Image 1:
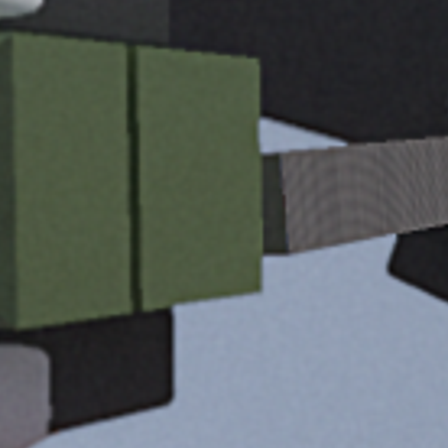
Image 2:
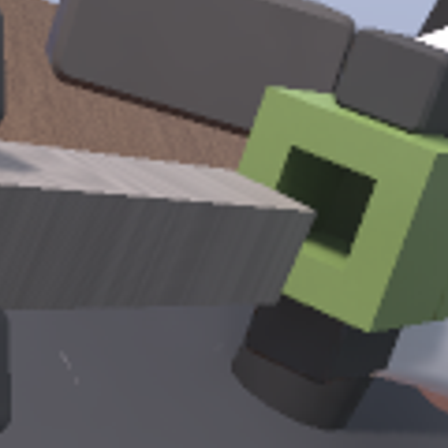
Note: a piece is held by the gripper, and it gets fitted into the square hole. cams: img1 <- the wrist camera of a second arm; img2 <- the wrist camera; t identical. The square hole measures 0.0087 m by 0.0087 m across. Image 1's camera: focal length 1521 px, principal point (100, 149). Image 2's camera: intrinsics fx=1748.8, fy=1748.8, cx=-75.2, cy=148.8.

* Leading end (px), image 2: (254, 236)
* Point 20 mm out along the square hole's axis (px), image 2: (216, 208)
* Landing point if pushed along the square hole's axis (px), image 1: (160, 210)
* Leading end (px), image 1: (239, 206)
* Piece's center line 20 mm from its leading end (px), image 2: (144, 230)
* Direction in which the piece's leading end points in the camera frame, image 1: [-0.58, 0.04, -0.82]
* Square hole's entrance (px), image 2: (317, 207)
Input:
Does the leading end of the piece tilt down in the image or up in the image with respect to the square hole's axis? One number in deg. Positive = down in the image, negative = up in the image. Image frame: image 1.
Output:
+3
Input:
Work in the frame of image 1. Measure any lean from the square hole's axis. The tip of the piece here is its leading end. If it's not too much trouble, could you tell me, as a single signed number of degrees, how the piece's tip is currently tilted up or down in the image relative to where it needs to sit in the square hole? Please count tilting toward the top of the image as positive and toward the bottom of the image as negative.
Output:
-3°
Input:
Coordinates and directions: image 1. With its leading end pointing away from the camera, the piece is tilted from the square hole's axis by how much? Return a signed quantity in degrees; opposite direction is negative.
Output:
0
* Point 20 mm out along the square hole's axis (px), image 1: (290, 175)
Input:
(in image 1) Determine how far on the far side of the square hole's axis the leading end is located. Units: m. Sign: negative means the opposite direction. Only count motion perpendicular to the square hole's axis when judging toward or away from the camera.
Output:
+0.0003
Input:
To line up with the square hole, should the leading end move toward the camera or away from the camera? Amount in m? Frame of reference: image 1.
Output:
0.0003 m toward
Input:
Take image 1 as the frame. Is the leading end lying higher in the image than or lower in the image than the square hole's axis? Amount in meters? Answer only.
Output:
0.0025 m lower
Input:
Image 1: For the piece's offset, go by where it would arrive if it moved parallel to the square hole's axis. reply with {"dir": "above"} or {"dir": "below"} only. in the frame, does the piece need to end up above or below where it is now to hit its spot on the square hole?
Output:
{"dir": "above"}
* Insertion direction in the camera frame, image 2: [0.58, 0.02, 0.81]
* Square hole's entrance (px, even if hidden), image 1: (163, 177)
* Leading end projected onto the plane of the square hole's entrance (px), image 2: (310, 233)
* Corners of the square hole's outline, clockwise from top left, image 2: (291, 144), (377, 179), (343, 270), (258, 233)
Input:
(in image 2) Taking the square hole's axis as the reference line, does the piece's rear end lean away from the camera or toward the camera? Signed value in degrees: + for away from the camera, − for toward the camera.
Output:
-1
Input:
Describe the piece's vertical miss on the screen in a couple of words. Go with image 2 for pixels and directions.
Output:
Too far down
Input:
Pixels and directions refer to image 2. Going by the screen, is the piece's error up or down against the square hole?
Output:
The error is down on the screen.
